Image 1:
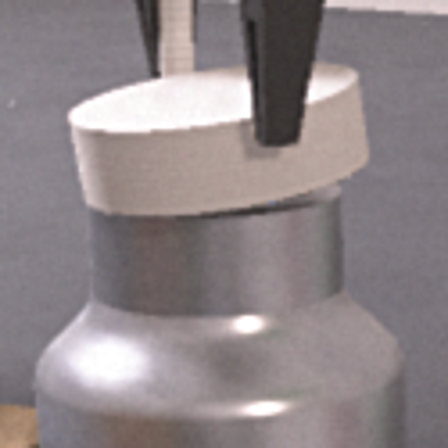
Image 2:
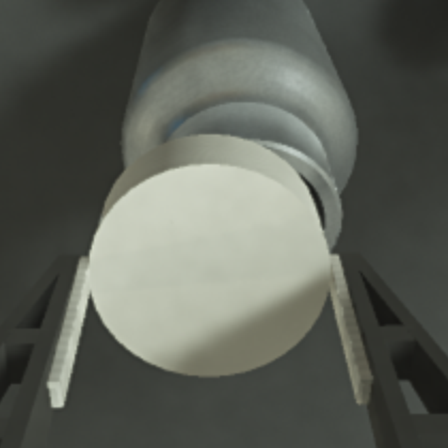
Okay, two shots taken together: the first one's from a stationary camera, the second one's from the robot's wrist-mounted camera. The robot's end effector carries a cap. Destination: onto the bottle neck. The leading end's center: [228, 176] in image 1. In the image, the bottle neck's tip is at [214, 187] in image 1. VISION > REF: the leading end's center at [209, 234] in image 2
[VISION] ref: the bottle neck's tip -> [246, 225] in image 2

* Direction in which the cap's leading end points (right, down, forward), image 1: [0.12, 0.94, 0.33]
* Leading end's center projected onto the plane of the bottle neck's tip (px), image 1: [228, 195]
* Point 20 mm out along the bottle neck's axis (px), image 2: [253, 302]
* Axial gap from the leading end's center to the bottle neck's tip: 2.9 mm

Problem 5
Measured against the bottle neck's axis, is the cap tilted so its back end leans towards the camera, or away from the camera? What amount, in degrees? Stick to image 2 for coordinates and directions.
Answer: 7° towards
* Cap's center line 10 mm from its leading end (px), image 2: [209, 265]
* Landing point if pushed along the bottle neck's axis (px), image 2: [209, 224]

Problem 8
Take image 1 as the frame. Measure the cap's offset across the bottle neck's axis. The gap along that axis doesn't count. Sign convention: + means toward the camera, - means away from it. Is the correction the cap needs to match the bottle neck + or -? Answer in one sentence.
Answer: The correction is -.

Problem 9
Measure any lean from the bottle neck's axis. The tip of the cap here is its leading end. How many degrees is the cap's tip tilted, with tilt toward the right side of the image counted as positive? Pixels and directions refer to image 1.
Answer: 7°
